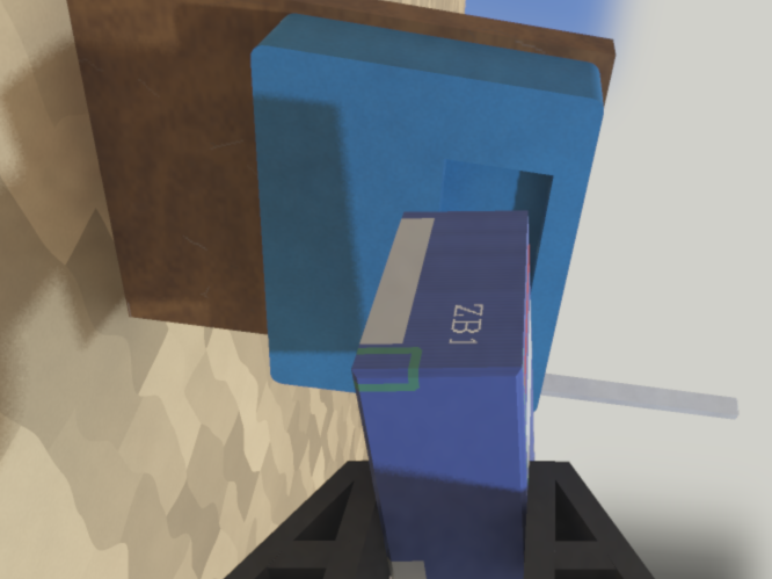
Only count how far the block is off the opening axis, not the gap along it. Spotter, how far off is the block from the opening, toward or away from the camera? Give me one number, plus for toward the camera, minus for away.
+10.5 mm
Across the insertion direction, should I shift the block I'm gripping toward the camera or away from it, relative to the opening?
I should shift it away from the camera.
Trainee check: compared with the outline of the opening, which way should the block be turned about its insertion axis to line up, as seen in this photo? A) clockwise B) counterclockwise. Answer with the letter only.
A
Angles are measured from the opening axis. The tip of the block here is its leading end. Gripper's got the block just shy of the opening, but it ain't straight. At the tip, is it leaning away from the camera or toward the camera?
Away
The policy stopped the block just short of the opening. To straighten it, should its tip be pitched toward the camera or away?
Its tip should be pitched toward the camera.
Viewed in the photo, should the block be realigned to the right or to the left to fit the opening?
Left
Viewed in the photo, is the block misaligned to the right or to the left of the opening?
Right
